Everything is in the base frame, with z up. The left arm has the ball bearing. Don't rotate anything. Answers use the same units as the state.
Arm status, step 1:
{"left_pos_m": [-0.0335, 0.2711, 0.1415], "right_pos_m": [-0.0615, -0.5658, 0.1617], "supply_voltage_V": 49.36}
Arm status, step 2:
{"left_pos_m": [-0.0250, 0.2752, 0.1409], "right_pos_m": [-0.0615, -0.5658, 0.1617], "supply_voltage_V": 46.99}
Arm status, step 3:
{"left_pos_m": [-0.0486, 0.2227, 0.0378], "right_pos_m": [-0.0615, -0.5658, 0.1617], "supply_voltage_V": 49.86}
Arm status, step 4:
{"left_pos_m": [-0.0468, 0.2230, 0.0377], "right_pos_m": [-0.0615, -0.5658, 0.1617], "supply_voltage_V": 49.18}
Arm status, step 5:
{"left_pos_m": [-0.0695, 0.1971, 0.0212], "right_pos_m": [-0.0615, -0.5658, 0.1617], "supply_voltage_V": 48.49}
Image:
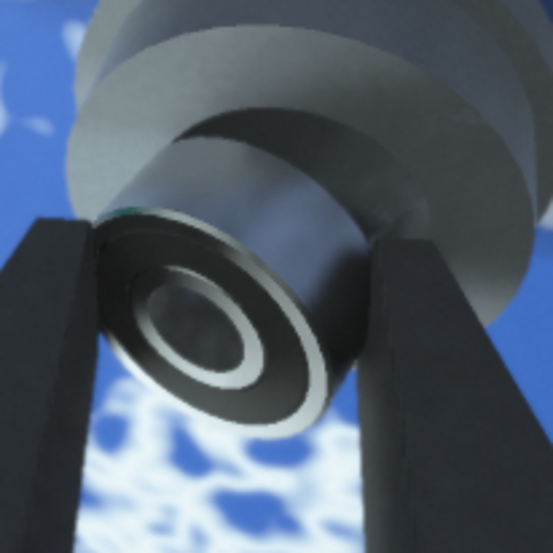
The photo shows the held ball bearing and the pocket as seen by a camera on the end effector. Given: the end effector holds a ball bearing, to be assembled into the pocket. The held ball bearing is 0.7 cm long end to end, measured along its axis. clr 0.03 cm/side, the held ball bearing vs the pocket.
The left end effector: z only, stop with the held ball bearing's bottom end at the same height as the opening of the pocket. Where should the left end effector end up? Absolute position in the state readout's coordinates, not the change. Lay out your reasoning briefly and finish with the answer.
Now at [-0.0695, 0.1971, 0.0212]
Move by [0.0000, 0.0000, -0.0030]
x: -0.0695 + 0.0000 = -0.0695
y: 0.1971 + 0.0000 = 0.1971
z: 0.0212 - 0.0030 = 0.0182
Answer: [-0.0695, 0.1971, 0.0182]
